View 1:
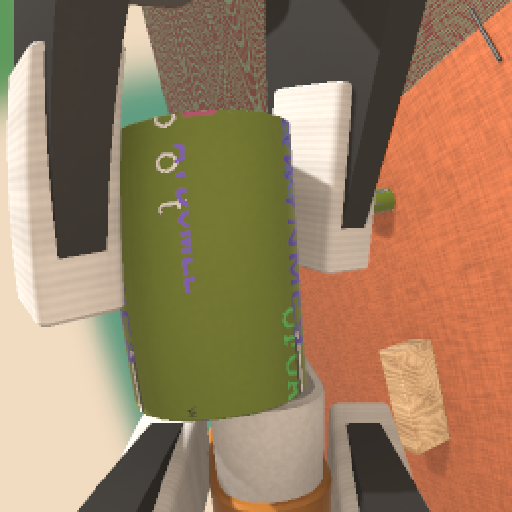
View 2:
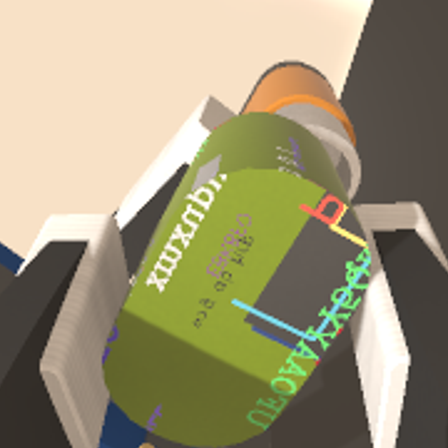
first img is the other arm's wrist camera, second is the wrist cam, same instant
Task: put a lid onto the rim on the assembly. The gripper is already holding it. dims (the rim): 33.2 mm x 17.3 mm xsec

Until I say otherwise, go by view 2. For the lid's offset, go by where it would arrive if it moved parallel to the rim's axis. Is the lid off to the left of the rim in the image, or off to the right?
It's off to the left.
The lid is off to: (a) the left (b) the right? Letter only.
a
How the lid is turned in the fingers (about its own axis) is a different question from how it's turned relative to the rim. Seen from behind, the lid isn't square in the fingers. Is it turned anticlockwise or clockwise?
clockwise
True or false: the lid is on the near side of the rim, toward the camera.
False
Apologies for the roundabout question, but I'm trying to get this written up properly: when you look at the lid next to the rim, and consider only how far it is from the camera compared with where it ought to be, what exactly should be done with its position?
Move it closer to the camera
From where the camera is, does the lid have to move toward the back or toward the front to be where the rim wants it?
front
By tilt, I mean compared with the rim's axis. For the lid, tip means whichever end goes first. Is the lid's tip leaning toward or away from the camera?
It's leaning away from the camera.
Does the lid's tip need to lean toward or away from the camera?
It needs to lean toward the camera.
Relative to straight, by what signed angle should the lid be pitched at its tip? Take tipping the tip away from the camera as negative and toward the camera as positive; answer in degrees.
+5°
